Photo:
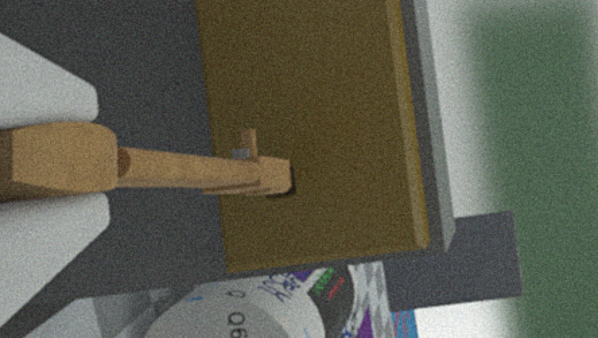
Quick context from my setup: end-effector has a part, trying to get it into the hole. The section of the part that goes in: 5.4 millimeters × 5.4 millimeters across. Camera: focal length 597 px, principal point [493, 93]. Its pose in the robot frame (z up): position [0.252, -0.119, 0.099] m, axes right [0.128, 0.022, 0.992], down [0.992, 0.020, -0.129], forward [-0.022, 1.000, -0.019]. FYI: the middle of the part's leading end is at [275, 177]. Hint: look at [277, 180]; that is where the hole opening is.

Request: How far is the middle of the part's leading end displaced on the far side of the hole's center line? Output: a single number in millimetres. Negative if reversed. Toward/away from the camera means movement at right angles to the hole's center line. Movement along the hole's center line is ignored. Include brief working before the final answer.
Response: Tip at [275, 177], hole at [277, 180]
Gap along the axis ≈ 5.3 mm
Pushed straight in, it lands at [286, 173]
Its miss has a component of 10.6 px nearer to the camera
Scale that way ≈ 5.64 px/mm
Offset = 10.6 / 5.64 = 1.9 mm
=> -1.9

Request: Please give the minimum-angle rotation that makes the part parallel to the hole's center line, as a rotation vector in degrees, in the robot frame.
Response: [2, 0, 8]

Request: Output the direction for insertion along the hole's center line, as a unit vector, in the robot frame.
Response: [0.00, 1.00, 0.00]

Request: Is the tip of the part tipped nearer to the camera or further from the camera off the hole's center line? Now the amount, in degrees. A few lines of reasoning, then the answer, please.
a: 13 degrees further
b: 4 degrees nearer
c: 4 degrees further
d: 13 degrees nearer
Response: Tip at [275, 177]
50 mm back along its center line: [62, 165]
If it were straight, that would be at [43, 248]
The difference has a component of 37.4 px nearer to the camera
At about 11.73 px/mm, that's 37.4 / 11.73 = 3.2 mm
Its tail end leans asin(3.2 / 50) = 4° that way, so its tip points further from the camera
=> c

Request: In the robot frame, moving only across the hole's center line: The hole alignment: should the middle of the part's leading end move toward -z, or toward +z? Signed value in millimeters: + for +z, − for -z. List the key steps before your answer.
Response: Move toward the bottom of the picture ≈ 0.8 mm, along [0.98, 0.00, 0.18]
Move further from the camera ≈ 1.9 mm, along [0.18, 0.00, -0.98]
z: 0.8 × 0.18 + 1.9 × -0.98 = -1.7 mm
=> -1.7

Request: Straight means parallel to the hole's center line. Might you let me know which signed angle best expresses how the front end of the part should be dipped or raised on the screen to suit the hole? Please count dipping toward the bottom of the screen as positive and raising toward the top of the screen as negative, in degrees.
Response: -7°

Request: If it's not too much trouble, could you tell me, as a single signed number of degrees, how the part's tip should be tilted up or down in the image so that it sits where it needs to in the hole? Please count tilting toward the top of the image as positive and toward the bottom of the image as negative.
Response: +7°

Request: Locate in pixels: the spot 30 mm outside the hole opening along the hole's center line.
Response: [186, 210]

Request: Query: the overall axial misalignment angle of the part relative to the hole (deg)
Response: 8
